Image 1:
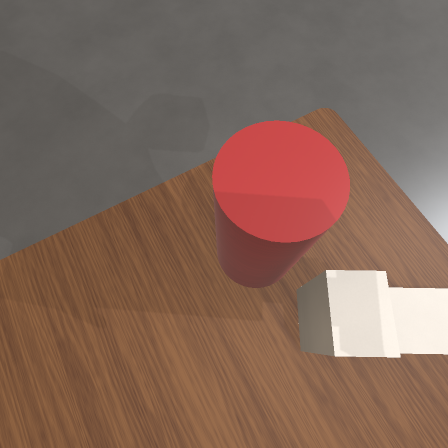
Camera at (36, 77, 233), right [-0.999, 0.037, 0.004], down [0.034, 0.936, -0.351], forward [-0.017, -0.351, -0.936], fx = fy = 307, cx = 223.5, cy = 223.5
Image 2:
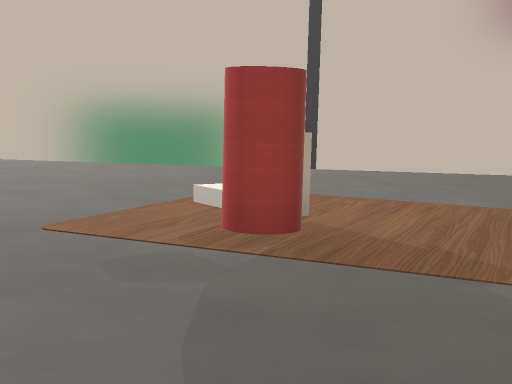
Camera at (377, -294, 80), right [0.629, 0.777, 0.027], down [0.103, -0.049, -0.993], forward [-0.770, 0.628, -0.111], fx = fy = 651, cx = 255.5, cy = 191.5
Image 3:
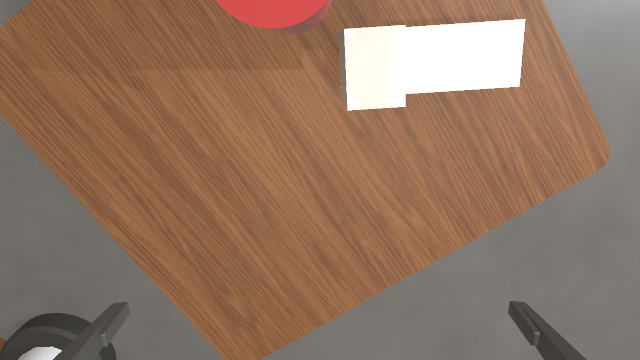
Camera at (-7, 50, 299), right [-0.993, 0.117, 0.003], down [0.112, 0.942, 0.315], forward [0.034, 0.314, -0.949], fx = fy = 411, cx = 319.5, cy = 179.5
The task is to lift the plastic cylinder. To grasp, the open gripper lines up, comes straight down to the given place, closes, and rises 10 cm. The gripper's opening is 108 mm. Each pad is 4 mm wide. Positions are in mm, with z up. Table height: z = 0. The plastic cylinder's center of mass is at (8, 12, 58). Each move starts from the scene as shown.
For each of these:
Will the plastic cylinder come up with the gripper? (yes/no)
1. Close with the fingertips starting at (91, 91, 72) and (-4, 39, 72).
no
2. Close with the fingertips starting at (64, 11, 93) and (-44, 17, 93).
yes
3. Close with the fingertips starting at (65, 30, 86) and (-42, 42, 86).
no
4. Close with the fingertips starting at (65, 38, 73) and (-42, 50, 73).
no
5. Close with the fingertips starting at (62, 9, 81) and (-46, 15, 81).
yes
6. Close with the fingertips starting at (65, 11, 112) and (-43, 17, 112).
yes
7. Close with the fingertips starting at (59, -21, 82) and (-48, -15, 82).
no
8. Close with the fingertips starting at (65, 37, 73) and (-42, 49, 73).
no
